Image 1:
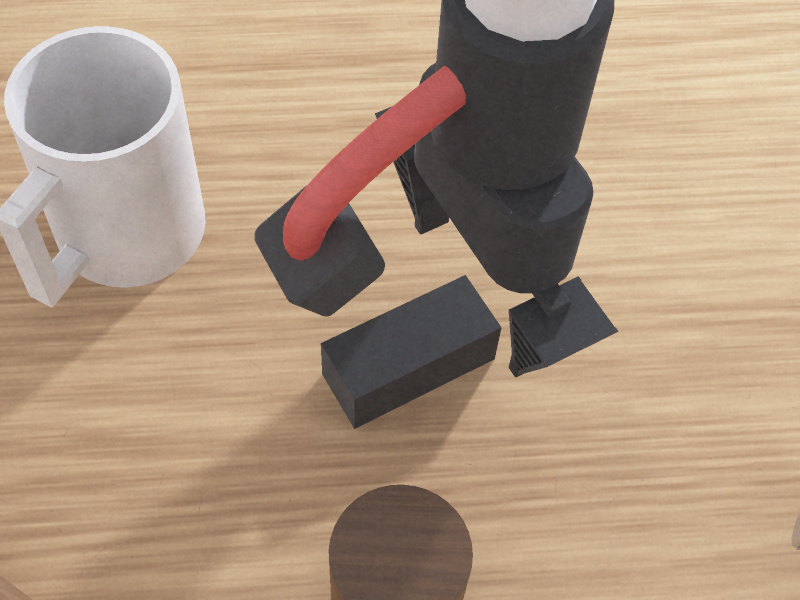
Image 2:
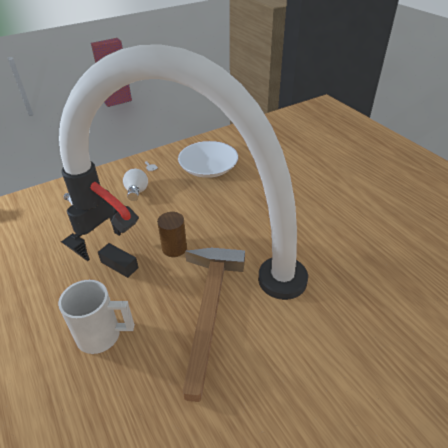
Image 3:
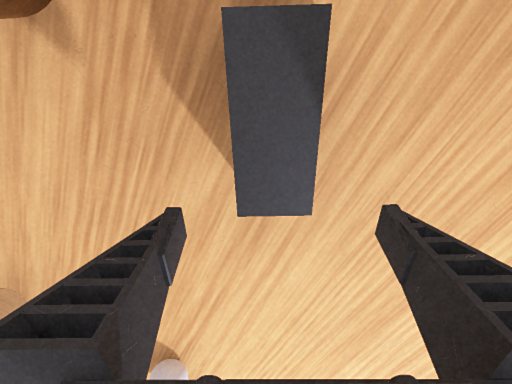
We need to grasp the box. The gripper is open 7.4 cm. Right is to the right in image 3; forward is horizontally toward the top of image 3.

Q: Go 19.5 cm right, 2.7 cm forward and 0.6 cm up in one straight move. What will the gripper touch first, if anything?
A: Nothing
